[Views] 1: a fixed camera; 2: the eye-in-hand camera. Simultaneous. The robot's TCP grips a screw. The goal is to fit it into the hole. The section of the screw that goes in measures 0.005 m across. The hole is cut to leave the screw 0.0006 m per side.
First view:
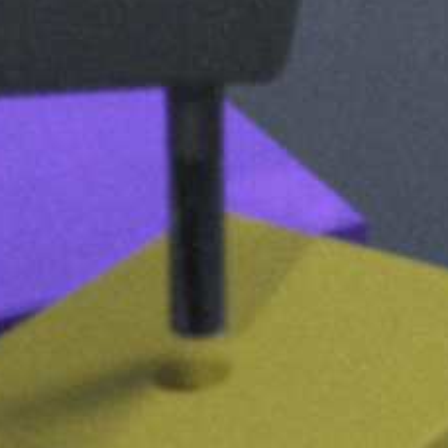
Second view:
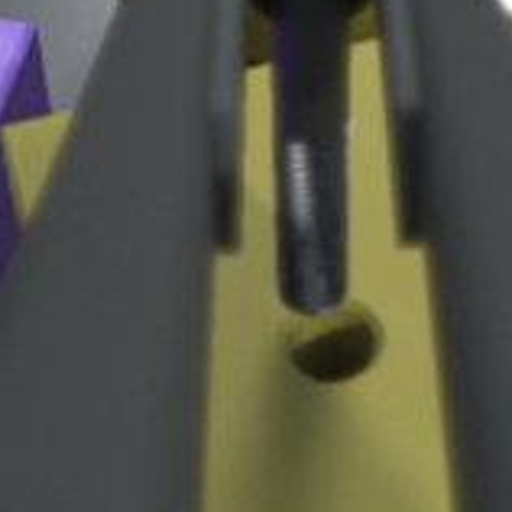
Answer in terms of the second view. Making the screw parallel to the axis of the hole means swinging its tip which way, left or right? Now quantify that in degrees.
right, 1.0°
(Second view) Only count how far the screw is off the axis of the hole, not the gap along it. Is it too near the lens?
No
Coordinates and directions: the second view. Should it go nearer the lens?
Yes
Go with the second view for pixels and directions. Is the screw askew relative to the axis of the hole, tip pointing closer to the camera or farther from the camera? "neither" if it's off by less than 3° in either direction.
closer
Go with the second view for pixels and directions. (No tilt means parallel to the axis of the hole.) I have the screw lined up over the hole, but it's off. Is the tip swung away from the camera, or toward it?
Toward the camera.
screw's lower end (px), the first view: [197, 327]
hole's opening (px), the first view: [187, 370]
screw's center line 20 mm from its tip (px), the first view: [194, 106]
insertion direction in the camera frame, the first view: [0.04, 0.89, 0.46]
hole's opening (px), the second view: [331, 339]
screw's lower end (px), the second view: [312, 290]
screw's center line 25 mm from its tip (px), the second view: [310, 17]
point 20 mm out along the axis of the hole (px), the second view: [326, 149]
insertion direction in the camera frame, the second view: [0.03, 0.70, 0.72]
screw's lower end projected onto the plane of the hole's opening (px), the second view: [313, 314]
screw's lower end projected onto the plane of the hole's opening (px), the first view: [200, 356]
